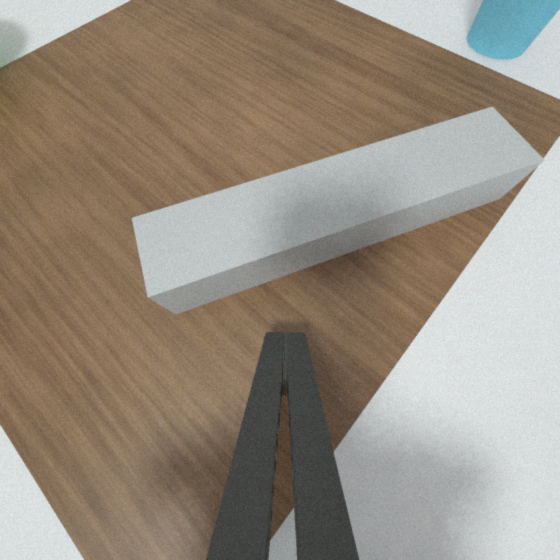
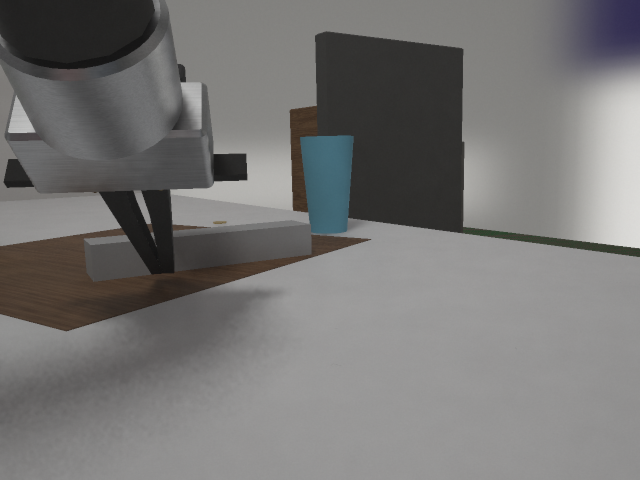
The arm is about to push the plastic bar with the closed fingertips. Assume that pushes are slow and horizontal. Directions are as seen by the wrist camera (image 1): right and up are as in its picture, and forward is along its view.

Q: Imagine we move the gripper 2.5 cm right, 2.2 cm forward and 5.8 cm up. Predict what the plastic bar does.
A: It slides, and turns clockwise by about 10° (seen from above).
